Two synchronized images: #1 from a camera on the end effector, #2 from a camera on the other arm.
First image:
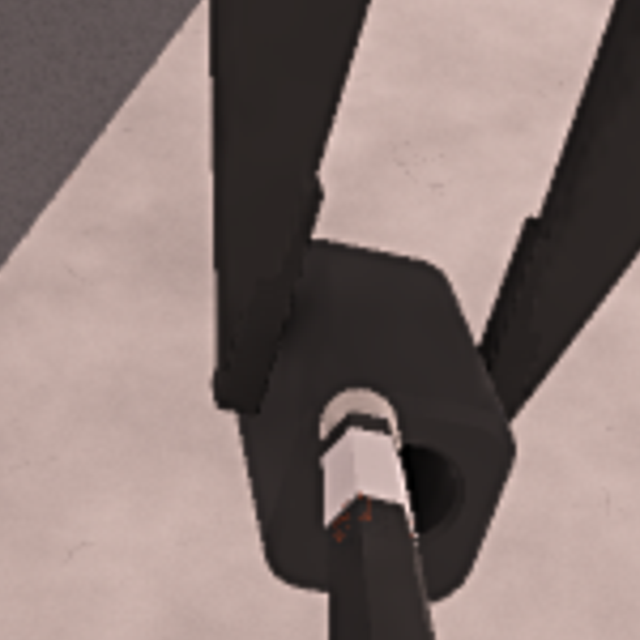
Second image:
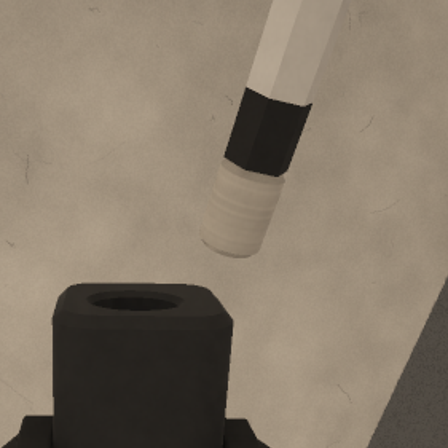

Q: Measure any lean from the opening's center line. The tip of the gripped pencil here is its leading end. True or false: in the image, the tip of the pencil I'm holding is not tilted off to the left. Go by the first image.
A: True
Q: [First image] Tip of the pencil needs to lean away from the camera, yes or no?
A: No
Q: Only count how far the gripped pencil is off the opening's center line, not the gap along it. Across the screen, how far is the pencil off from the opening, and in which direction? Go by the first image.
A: 2.6 mm to the left
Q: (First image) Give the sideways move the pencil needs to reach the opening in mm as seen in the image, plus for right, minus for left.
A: +2.6 mm
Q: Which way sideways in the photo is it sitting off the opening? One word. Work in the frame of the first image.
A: left
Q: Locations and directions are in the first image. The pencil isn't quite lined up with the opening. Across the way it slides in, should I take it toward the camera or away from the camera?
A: away
